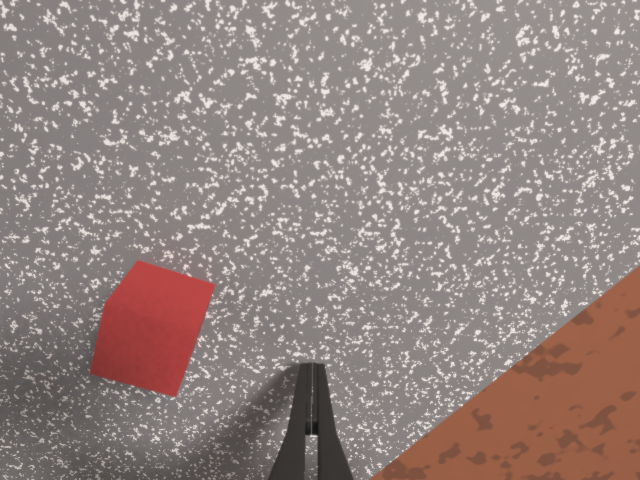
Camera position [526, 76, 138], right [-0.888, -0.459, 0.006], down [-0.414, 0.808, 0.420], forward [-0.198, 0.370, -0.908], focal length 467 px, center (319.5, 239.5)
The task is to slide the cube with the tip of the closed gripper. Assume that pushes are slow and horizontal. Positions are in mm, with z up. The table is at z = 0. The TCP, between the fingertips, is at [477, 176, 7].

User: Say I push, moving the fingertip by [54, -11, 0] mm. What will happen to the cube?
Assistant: It slides, and turns counterclockwise by about 45° (seen from above).

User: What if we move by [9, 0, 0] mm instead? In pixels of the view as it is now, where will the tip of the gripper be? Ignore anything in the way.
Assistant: [288, 359]

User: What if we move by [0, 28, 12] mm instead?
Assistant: [275, 448]

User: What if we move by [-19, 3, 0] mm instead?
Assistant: [355, 393]
